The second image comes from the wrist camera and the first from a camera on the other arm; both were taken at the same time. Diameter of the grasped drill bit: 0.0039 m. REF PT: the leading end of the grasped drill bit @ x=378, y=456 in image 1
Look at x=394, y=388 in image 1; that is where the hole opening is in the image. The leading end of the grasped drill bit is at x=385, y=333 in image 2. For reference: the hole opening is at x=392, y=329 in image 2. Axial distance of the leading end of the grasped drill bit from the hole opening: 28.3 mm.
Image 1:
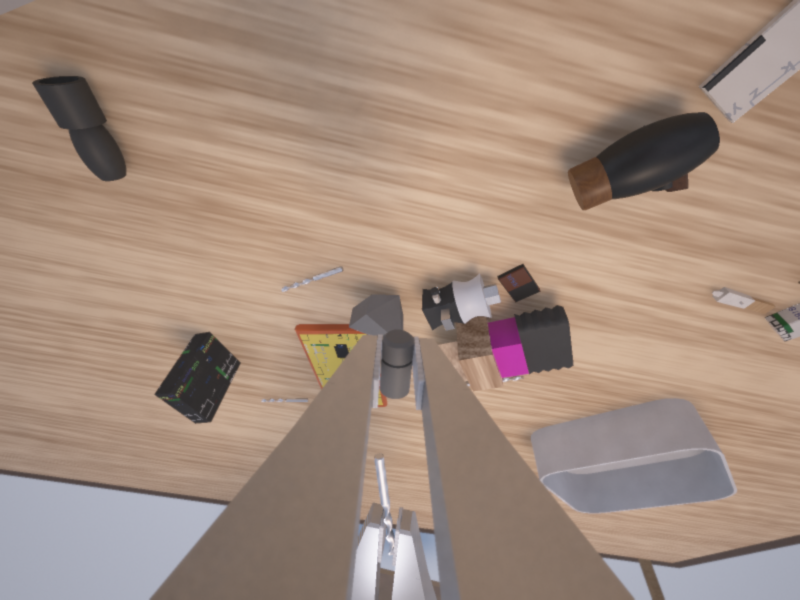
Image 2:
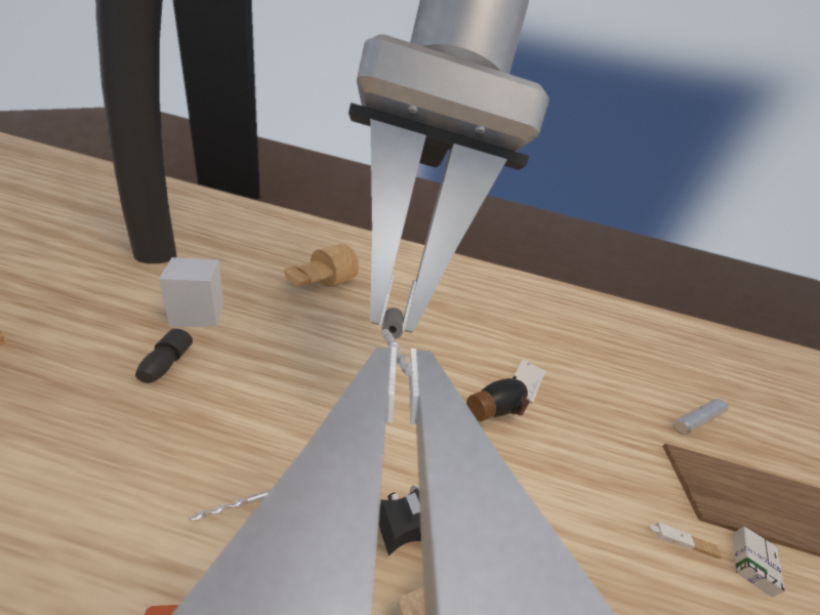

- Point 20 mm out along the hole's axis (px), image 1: x=391, y=425
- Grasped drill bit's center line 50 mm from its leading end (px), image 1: x=391, y=547
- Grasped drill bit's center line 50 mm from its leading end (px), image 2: x=408, y=370
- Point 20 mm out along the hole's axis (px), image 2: x=391, y=344
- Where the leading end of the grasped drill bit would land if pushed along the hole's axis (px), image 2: x=387, y=313
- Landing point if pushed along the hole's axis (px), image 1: x=381, y=403
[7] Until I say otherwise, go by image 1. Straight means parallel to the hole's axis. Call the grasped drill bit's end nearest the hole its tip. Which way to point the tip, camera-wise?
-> Toward the camera.
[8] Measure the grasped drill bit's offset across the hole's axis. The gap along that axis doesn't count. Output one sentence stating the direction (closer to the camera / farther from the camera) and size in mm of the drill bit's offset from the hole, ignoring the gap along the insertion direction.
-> The drill bit is 8.3 mm closer to the camera.
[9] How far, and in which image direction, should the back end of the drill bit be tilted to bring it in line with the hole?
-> 9° to the left
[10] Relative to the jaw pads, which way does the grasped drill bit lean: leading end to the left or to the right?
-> Left
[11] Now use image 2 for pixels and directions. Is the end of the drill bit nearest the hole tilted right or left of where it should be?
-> left
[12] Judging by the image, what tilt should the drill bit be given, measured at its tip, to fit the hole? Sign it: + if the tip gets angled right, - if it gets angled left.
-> 11°
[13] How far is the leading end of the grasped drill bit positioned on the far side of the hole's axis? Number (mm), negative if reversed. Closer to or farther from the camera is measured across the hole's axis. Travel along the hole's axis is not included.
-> -8.8
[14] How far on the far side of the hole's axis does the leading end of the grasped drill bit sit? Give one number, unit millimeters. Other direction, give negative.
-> -8.8
